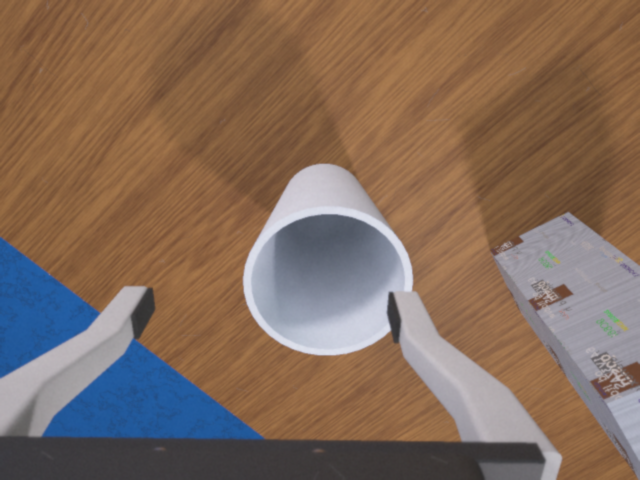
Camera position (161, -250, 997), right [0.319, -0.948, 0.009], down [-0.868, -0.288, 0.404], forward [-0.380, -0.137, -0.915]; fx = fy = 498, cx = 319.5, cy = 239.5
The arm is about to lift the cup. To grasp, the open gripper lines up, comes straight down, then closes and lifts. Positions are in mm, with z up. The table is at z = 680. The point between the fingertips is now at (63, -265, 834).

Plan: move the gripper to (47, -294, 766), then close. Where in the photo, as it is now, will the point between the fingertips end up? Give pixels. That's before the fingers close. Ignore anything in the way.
(326, 273)

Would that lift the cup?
Yes
